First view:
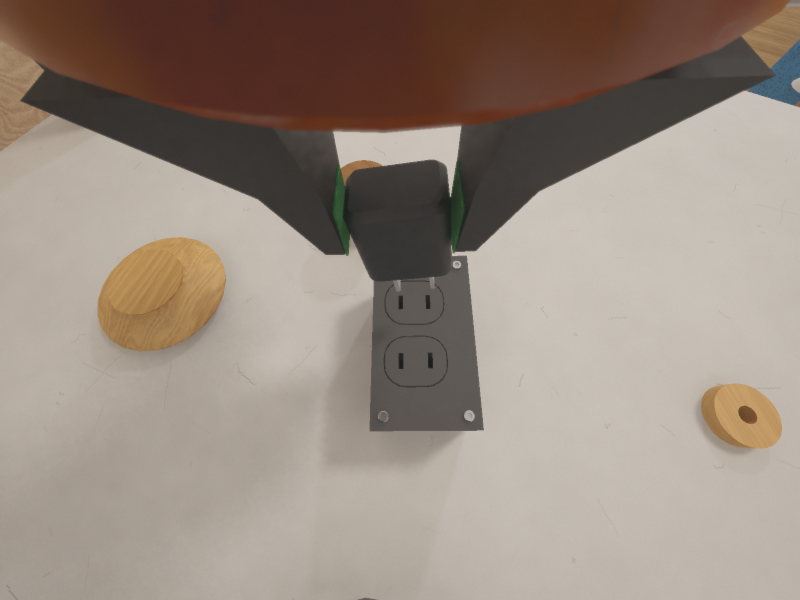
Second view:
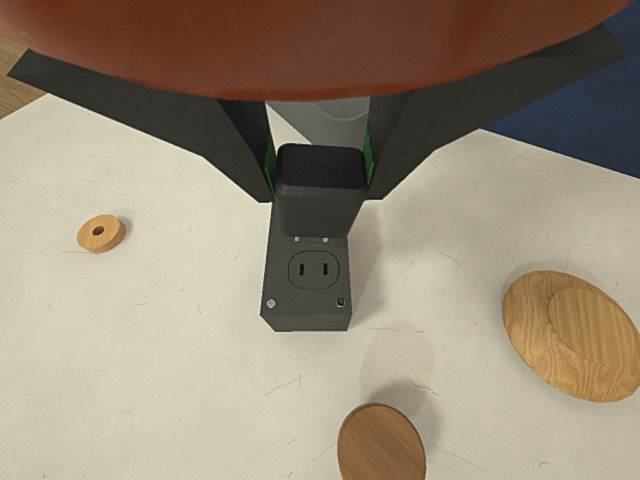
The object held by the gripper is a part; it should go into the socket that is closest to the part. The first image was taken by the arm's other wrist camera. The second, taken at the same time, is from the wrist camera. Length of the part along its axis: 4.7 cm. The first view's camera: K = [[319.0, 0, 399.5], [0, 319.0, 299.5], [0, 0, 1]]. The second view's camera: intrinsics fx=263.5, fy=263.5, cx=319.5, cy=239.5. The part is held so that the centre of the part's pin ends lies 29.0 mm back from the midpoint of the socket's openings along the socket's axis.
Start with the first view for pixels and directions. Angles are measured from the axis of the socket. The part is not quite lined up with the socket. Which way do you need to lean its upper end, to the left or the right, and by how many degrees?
To the right, 8°

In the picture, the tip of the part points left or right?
right

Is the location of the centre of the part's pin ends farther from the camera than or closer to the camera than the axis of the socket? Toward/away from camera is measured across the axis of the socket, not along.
closer

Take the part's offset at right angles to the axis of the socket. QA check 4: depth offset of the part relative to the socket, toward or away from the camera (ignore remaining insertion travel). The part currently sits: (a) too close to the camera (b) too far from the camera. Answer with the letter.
a

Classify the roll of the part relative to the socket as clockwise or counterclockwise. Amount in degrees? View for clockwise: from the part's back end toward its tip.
0 degrees

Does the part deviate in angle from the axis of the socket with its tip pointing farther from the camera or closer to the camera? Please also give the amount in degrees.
closer, 5 degrees

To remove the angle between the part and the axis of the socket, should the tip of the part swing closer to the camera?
no
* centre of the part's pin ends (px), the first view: [415, 283]
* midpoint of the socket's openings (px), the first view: [414, 302]
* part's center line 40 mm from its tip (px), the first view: [398, 206]
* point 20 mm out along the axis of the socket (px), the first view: [415, 283]
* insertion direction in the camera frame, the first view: [0.02, 0.38, 0.93]
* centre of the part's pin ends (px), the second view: [310, 235]
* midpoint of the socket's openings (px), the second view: [313, 269]
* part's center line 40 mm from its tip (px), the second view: [320, 181]
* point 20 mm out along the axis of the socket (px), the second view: [311, 252]
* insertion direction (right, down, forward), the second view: [0.03, 0.49, 0.87]
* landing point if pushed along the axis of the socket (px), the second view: [314, 262]
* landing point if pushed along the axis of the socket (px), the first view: [414, 310]

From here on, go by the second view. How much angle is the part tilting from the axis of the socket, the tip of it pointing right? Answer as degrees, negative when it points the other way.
-7
